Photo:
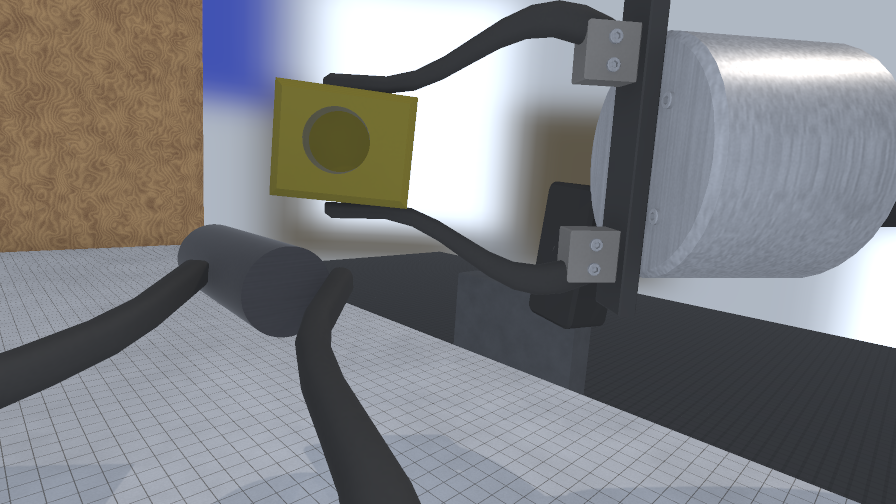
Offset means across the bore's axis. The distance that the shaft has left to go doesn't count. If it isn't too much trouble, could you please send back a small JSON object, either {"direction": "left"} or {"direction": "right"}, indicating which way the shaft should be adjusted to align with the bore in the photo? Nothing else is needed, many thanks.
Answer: {"direction": "right"}

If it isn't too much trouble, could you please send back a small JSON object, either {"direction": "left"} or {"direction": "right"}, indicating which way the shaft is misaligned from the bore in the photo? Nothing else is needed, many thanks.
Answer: {"direction": "left"}

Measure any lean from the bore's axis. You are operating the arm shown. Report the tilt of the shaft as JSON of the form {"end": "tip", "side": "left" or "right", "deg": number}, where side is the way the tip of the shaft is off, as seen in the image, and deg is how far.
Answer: {"end": "tip", "side": "left", "deg": 32}

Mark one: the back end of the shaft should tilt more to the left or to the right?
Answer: left

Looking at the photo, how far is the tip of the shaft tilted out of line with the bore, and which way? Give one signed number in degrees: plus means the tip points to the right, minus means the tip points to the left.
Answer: -32°

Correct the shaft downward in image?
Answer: No

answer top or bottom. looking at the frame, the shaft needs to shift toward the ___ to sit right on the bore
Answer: top
